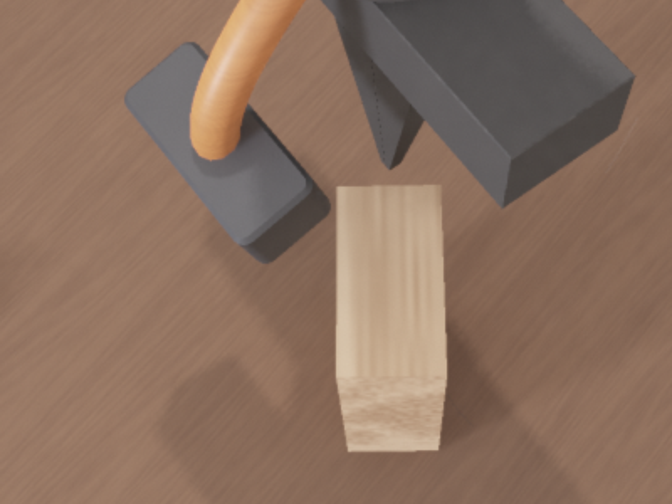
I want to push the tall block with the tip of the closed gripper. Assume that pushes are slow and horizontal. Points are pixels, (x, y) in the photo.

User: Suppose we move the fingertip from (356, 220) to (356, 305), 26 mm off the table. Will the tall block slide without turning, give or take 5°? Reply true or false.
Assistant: false

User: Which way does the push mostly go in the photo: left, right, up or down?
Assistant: down
